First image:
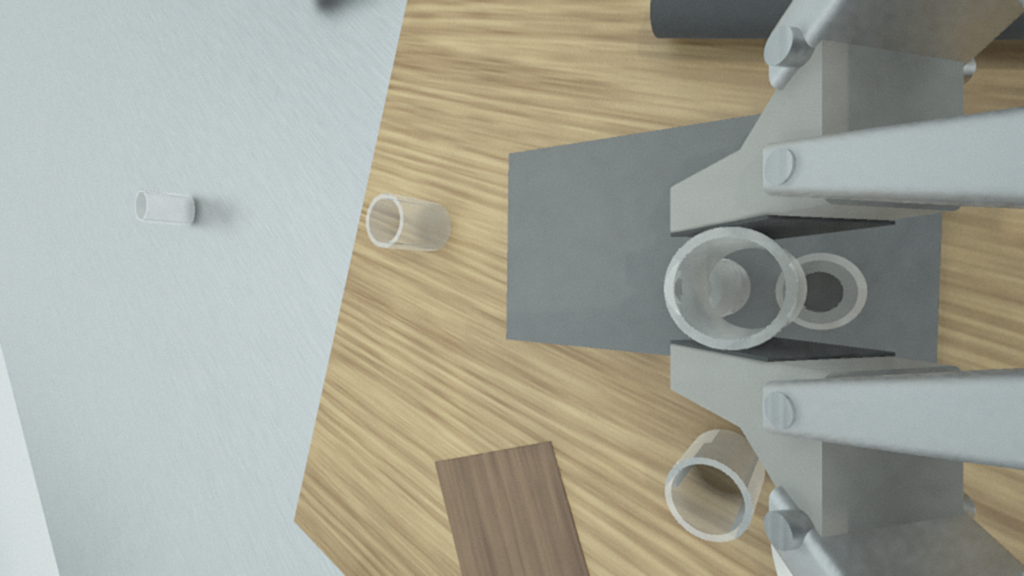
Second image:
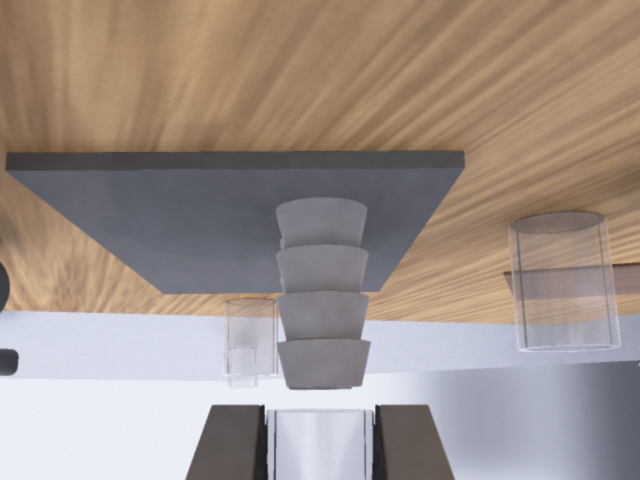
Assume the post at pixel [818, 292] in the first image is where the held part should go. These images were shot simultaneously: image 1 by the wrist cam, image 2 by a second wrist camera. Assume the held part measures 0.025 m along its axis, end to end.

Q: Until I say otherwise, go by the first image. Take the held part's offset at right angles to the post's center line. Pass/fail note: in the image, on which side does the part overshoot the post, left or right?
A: Left

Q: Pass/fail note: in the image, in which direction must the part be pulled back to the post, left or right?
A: Right

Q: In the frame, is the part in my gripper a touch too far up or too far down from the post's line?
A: up

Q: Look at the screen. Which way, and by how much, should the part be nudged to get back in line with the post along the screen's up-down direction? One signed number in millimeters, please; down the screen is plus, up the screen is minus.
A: +0.7 mm

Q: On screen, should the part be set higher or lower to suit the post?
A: lower
